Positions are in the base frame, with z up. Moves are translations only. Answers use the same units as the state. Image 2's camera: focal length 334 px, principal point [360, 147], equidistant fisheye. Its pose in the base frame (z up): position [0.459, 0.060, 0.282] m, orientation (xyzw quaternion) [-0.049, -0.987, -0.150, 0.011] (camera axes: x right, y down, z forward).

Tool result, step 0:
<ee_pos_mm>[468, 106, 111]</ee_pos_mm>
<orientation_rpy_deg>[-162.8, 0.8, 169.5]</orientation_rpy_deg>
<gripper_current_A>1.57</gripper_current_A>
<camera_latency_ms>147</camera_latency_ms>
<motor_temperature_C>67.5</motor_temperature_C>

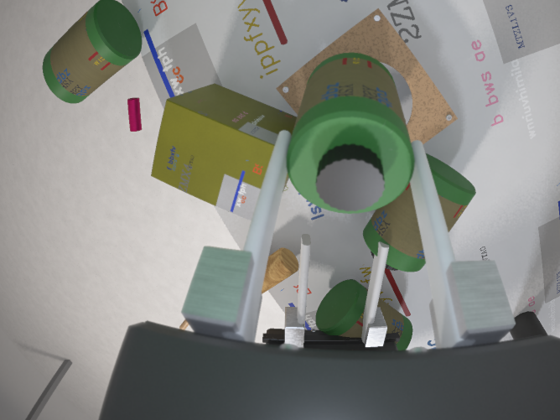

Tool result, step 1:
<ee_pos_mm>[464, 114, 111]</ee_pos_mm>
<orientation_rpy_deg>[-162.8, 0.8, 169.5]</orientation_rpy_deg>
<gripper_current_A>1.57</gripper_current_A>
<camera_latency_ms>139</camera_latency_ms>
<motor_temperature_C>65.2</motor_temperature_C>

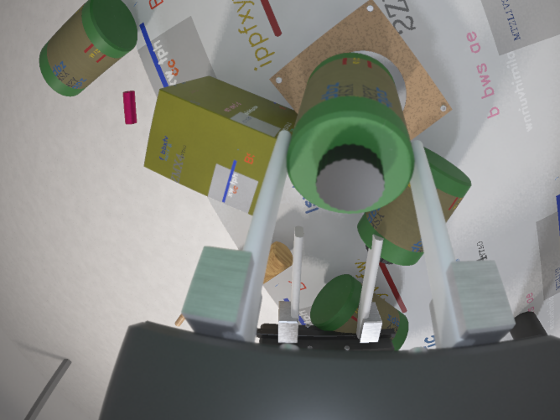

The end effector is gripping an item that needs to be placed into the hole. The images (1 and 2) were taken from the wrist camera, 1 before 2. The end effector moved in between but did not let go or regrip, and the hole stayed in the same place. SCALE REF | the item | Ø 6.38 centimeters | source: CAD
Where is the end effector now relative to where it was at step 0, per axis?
[-4, 8, 0]

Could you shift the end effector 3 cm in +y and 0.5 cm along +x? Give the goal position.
[469, 144, 111]
